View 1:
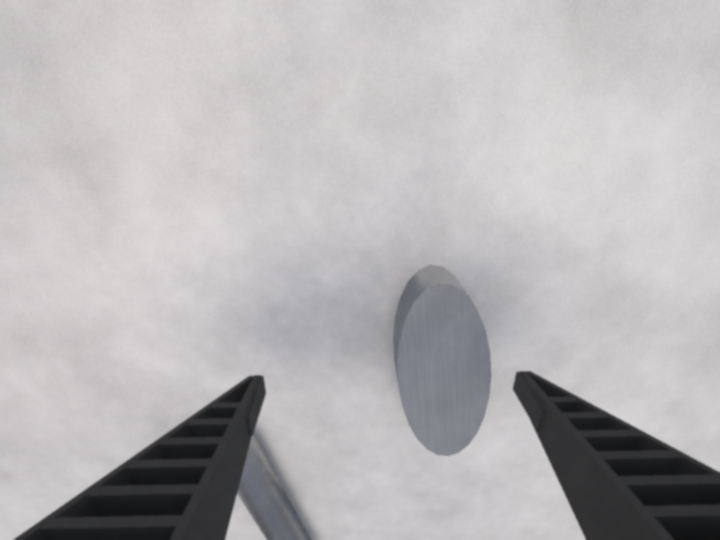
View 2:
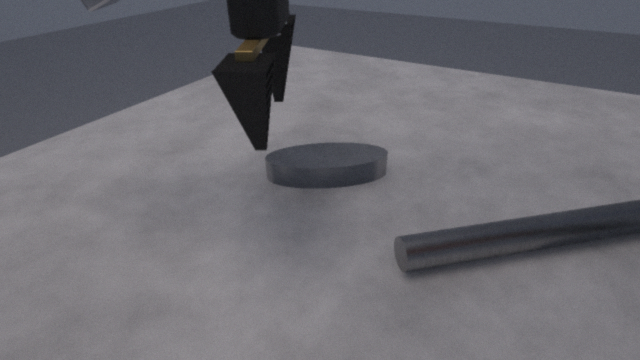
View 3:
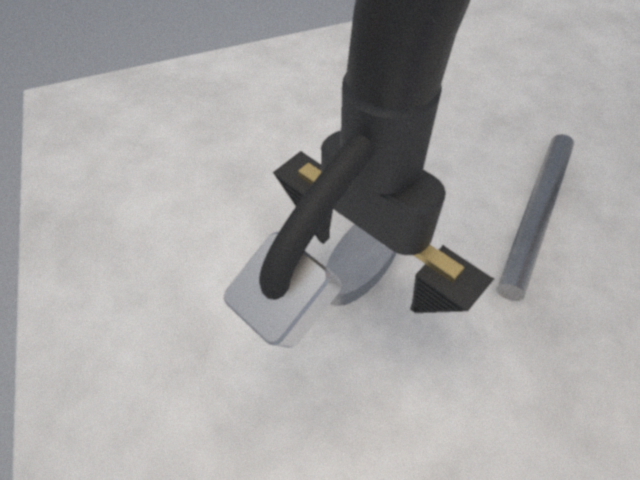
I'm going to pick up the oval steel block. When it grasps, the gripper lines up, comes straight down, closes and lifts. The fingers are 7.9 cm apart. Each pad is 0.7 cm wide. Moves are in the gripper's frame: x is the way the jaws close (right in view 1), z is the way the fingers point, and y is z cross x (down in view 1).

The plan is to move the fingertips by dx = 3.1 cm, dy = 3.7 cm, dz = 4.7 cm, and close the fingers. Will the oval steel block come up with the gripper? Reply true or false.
true

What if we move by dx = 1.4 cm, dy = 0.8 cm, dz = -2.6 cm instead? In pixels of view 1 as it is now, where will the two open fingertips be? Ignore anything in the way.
(298, 478) and (602, 472)

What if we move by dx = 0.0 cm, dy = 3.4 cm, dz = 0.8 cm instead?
(280, 440) and (489, 436)

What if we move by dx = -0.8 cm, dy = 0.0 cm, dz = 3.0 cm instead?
(262, 331) and (462, 328)

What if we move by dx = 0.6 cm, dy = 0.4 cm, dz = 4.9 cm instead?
(305, 313) and (480, 311)

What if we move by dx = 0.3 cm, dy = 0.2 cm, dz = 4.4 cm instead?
(296, 316) and (477, 313)

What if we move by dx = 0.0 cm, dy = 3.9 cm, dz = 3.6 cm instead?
(294, 394) and (466, 391)
